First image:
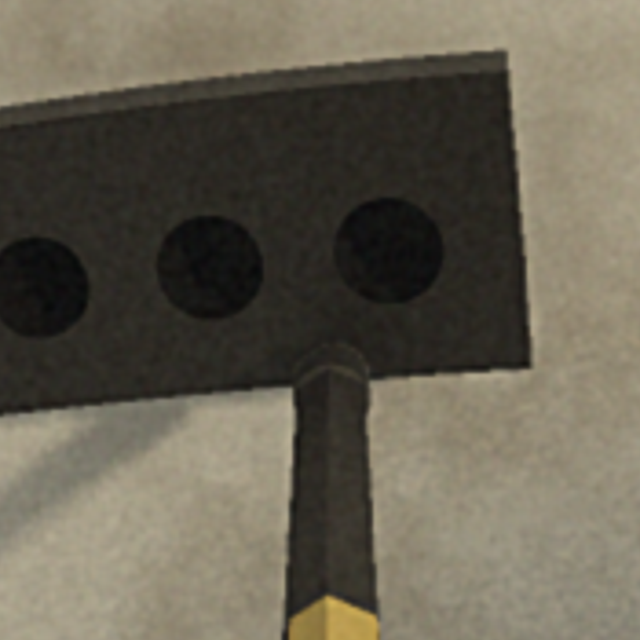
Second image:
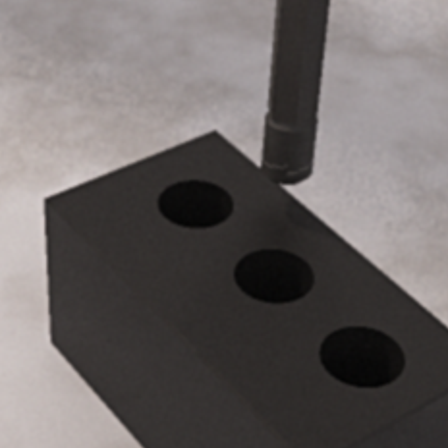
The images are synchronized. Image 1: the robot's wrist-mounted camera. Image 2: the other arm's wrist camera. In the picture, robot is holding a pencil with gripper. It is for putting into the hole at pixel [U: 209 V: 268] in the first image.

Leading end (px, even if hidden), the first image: x=331, y=372
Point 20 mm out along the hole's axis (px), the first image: x=174, y=311
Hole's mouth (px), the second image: x=274, y=275
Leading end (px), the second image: x=286, y=175
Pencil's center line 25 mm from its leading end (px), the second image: x=301, y=11
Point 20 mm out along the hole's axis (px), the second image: x=287, y=157
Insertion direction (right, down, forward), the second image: [-0.05, 0.73, 0.68]
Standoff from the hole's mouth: 0.0048 m
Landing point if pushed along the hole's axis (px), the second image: x=283, y=201
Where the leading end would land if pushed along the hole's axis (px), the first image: x=336, y=360
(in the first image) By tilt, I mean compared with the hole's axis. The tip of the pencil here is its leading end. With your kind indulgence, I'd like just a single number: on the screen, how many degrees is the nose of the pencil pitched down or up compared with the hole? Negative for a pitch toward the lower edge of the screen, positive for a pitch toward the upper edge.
+3.1°
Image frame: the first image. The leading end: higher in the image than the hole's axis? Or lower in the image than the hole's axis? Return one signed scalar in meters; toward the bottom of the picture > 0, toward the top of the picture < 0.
0.0094
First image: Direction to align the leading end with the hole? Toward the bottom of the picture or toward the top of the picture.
Up
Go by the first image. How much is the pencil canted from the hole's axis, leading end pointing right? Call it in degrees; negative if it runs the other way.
-5.5
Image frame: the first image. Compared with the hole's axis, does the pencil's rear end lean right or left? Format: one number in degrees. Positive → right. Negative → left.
5.5
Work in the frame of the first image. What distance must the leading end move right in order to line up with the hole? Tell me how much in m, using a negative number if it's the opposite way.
-0.0128
